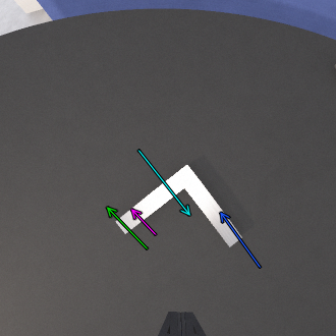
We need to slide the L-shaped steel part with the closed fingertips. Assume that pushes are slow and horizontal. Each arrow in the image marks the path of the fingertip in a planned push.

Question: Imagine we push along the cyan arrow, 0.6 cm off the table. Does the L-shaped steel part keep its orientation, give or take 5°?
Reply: Yes
